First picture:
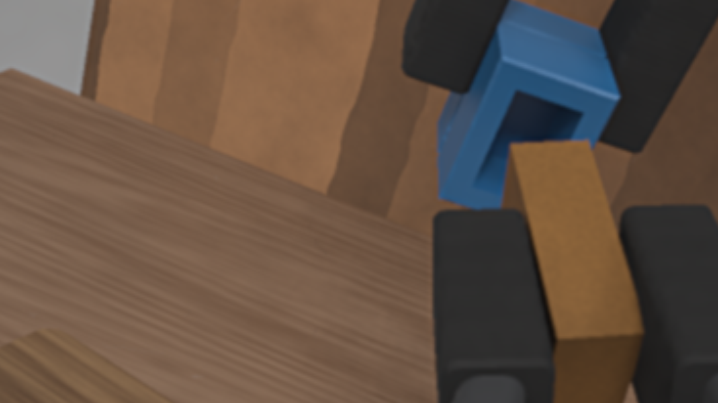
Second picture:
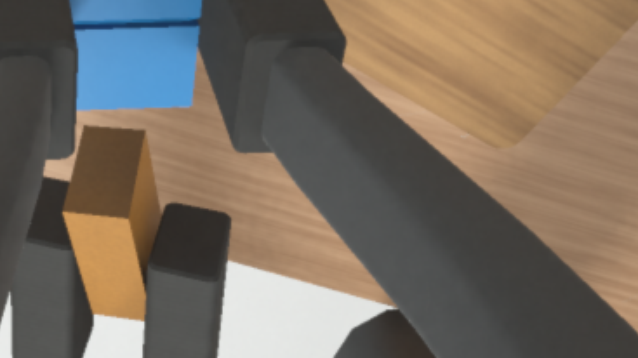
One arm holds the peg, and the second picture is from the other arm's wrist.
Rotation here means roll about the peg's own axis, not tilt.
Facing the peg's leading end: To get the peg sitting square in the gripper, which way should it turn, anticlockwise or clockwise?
clockwise

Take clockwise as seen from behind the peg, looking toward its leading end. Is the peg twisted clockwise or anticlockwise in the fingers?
clockwise
